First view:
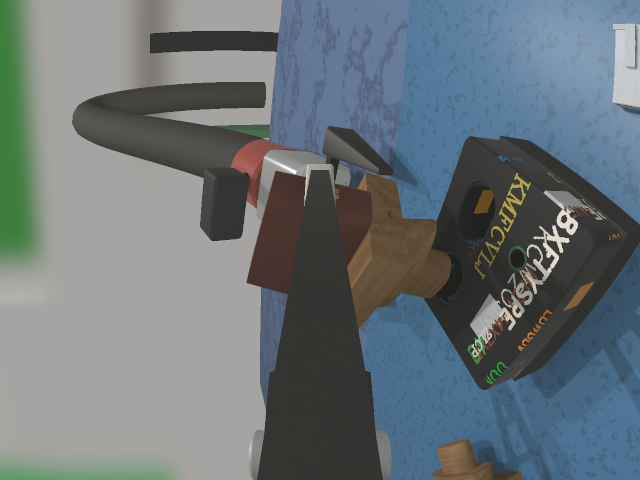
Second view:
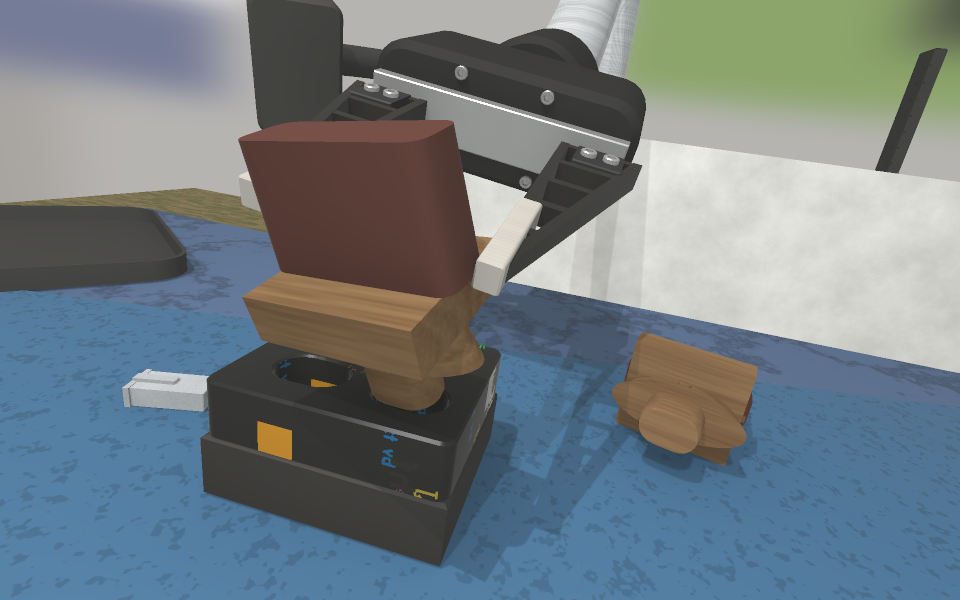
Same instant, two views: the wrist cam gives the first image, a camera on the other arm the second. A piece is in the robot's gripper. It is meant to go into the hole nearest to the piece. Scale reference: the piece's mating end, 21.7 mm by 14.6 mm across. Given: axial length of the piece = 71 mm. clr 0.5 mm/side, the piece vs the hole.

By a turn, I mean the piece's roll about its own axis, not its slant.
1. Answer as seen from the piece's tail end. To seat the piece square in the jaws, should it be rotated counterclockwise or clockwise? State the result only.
Counterclockwise

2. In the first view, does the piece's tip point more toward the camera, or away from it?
Away

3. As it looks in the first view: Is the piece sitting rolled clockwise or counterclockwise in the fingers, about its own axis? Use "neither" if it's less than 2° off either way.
Clockwise
